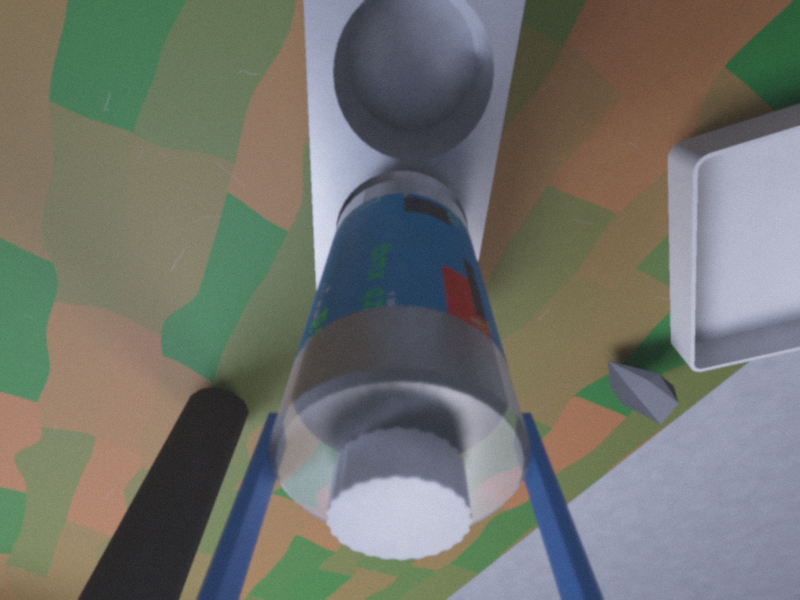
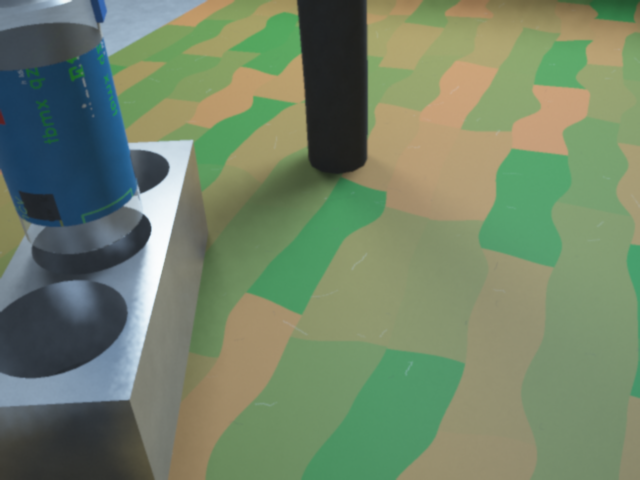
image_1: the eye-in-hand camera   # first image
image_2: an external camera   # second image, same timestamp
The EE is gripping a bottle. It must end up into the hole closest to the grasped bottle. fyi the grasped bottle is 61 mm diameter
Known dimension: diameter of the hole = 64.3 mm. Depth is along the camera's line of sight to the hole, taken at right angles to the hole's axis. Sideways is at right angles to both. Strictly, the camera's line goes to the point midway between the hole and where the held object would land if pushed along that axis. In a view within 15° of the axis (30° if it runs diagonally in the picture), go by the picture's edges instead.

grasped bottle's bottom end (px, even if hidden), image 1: (402, 243)
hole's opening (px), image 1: (401, 236)
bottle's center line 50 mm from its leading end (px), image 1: (401, 304)
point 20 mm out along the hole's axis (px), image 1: (401, 255)
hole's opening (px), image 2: (92, 237)
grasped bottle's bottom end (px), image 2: (86, 221)
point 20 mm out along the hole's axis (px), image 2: (83, 207)
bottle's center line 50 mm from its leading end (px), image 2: (60, 137)
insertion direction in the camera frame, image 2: [0.03, 0.80, 0.60]
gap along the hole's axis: 12 mm
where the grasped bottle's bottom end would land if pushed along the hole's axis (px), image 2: (91, 239)
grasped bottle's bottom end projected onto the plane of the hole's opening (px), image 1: (402, 232)
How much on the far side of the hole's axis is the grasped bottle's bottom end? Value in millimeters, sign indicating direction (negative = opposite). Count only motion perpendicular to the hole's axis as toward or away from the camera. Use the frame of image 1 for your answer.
-2
